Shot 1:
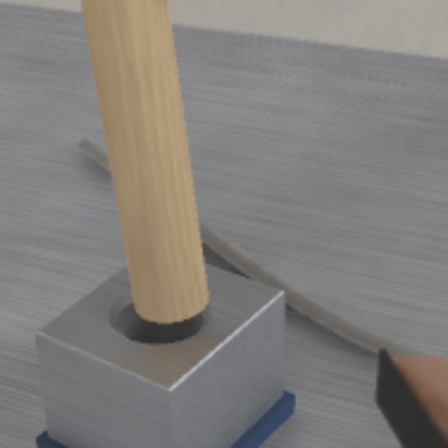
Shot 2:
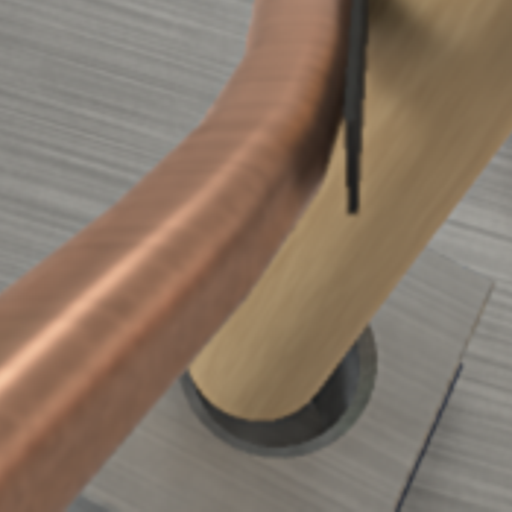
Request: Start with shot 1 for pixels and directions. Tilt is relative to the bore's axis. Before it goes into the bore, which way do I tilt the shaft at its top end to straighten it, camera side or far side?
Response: Camera side
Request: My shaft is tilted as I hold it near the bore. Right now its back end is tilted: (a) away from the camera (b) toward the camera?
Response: a
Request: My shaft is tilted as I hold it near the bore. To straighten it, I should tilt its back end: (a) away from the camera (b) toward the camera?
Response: b
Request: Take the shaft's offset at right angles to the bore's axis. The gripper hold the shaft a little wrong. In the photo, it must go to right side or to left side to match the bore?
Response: Left side
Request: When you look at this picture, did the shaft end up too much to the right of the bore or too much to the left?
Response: right
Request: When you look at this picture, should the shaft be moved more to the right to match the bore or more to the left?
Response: left
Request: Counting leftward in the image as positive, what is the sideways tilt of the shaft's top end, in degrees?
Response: 5°
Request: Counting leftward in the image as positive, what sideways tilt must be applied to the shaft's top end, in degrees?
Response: -5°
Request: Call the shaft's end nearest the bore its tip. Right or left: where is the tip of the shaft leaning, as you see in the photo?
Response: right
